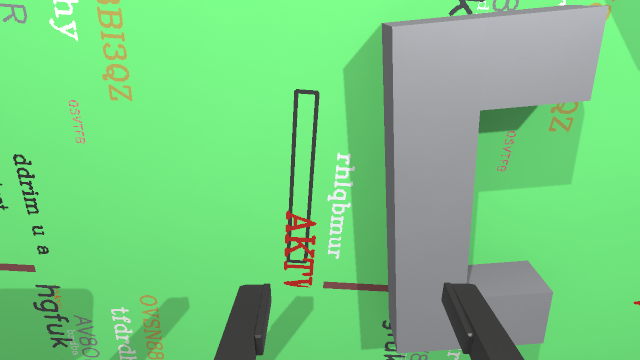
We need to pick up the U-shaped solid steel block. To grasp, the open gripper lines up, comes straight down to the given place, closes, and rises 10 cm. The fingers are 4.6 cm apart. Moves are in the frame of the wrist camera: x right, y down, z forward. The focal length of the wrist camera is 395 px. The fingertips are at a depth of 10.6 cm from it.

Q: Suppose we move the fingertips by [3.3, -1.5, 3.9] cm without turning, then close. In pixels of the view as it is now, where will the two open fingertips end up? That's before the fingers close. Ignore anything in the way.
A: [372, 221] and [497, 221]

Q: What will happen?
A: The fingers miss it, and close on air.

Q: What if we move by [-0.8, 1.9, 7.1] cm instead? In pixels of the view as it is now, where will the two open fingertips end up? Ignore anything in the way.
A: [273, 289] and [375, 288]

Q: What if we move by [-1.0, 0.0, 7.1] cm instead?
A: [268, 247] and [371, 246]

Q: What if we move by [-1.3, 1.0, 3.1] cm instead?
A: [245, 296] and [378, 295]

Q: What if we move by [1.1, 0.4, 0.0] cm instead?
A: [310, 306] and [481, 305]

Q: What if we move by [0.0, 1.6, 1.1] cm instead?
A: [275, 336] and [430, 335]
